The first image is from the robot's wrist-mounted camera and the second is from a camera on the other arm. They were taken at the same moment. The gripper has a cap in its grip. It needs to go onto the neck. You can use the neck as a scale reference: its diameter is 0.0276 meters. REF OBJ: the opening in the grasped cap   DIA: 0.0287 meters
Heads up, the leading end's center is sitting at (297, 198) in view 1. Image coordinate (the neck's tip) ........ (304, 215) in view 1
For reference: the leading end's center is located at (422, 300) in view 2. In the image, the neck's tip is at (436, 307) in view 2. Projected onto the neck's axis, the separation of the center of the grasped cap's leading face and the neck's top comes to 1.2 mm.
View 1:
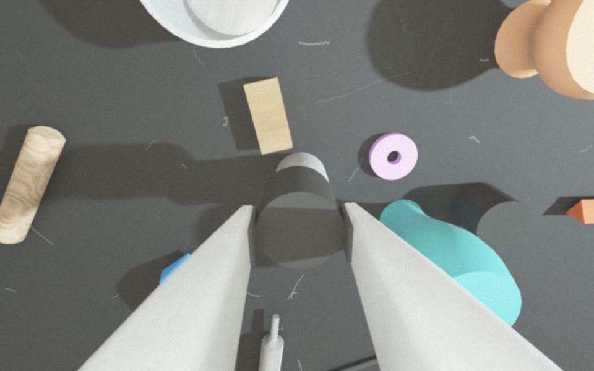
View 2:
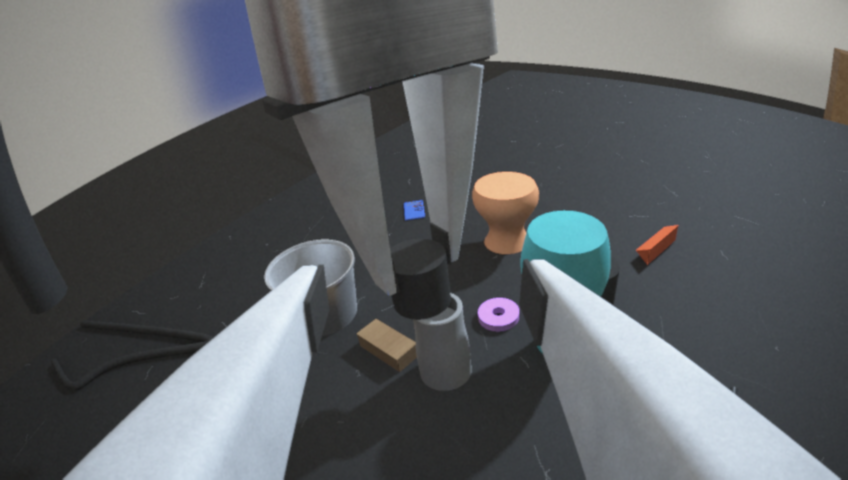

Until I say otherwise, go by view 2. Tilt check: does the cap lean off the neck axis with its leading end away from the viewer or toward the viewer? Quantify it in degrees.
0°

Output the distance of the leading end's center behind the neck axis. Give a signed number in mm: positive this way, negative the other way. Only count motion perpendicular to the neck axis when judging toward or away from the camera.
6.1

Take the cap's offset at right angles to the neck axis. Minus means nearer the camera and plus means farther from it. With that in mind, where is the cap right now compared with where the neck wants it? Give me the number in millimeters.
+6.1 mm

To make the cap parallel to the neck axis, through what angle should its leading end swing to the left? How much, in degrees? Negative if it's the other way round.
0
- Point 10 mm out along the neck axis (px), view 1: (305, 225)
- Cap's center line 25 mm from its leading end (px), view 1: (299, 225)
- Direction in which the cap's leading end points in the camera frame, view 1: [-0.03, -0.37, 0.93]
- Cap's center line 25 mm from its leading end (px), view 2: (415, 263)
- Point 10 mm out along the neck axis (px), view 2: (434, 292)
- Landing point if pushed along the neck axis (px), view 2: (422, 301)
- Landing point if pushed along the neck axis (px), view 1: (297, 197)
